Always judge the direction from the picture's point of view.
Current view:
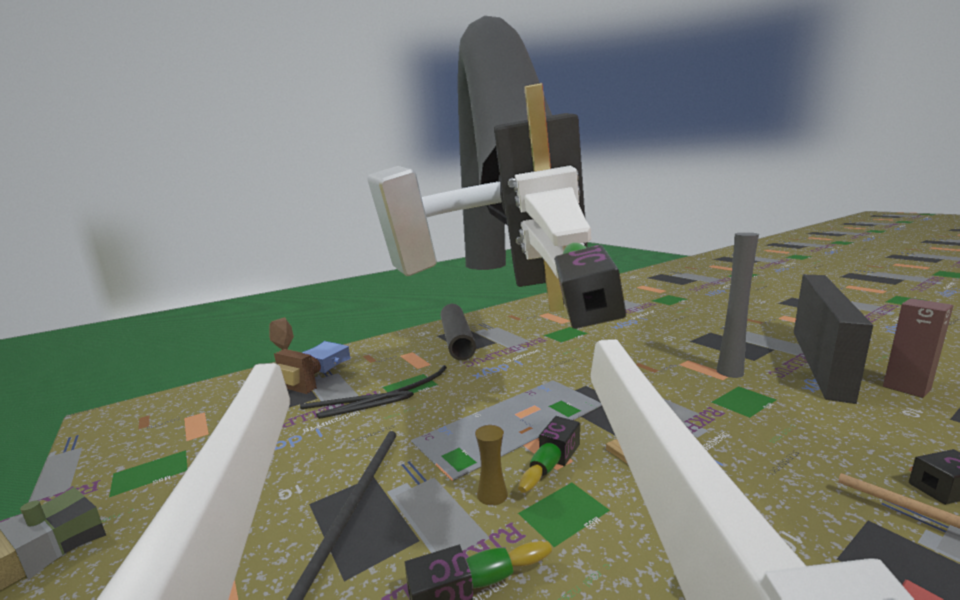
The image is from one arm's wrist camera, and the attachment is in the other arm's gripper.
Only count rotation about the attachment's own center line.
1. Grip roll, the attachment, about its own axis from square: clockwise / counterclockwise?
Counterclockwise
